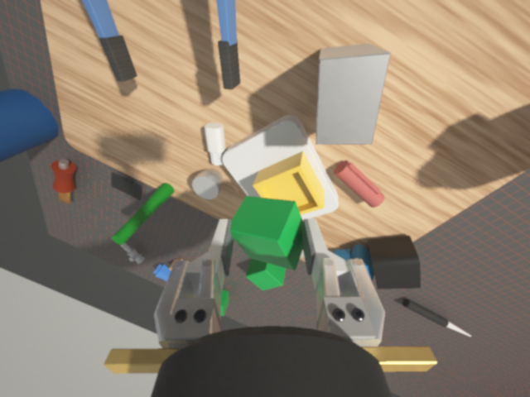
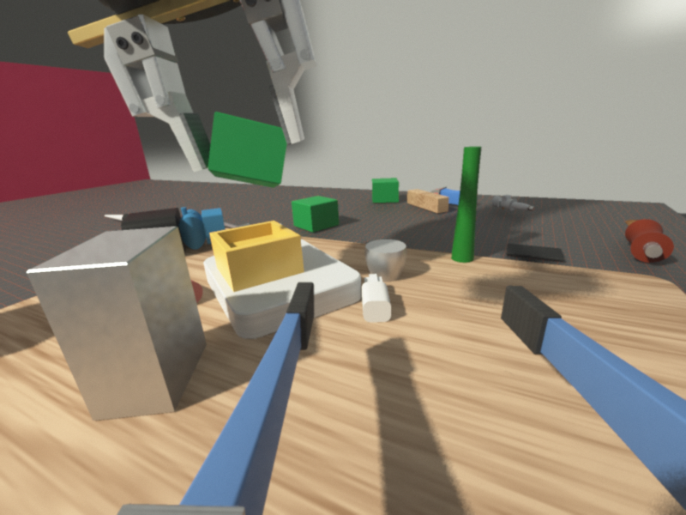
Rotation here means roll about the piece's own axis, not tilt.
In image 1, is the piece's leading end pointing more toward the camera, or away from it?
away

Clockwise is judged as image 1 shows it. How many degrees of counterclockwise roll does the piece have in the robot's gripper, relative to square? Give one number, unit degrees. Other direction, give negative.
+21
